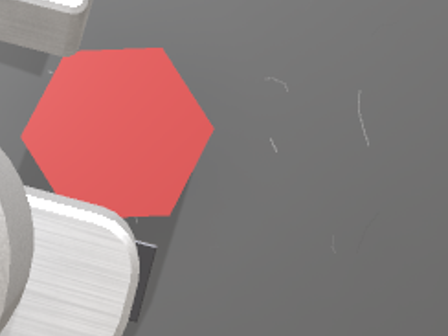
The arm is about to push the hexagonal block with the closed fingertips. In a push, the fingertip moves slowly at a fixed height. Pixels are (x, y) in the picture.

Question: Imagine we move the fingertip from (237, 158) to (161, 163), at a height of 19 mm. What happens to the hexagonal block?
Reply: It slides, and turns clockwise by about 10° (seen from above).
